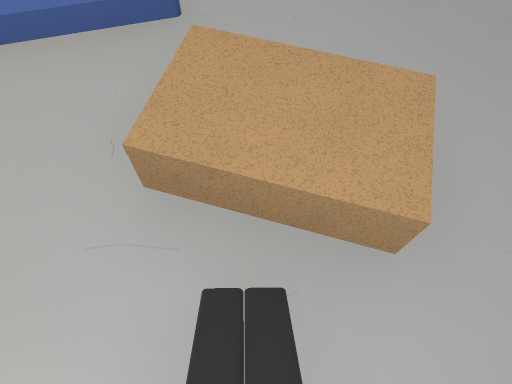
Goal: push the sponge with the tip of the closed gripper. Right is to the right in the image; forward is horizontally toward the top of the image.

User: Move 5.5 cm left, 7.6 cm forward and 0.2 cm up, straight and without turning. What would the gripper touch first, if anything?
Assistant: The sponge
